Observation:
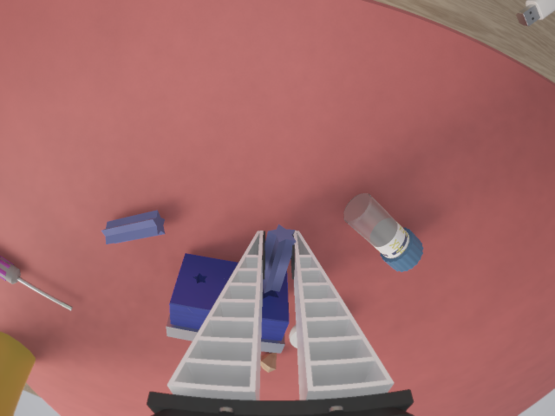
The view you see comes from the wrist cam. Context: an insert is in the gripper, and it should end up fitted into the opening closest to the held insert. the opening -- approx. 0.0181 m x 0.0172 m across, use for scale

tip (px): (268, 284)
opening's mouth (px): (266, 289)
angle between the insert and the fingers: 90°
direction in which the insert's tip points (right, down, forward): [-0.20, 0.82, 0.53]
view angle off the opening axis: 43°
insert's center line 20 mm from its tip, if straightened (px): (275, 260)
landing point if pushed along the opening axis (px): (267, 289)

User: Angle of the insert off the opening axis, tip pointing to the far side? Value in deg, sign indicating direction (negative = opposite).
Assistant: 0
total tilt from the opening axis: 0°
